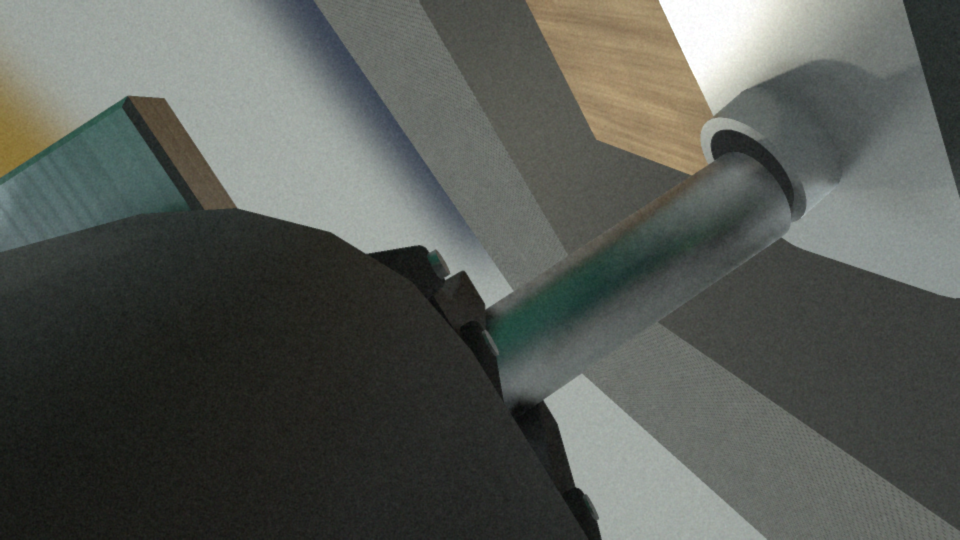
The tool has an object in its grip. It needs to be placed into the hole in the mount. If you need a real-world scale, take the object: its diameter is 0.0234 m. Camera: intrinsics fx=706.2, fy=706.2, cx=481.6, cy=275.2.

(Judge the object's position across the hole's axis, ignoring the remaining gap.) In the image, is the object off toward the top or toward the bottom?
Bottom
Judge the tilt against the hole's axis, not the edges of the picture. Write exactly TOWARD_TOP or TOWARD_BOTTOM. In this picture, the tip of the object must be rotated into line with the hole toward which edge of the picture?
TOWARD_TOP
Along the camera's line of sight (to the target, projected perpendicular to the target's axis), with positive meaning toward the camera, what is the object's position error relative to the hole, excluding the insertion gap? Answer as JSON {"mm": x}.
{"mm": -4}
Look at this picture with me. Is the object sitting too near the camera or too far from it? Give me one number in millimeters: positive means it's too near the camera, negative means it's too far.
-4 mm
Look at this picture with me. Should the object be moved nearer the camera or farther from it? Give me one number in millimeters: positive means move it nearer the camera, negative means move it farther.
+4 mm
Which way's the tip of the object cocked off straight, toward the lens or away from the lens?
Away
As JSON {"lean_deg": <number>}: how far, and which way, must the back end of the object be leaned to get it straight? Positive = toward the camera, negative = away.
{"lean_deg": -3}
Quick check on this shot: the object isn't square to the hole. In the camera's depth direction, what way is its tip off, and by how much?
Away from the camera, 3°
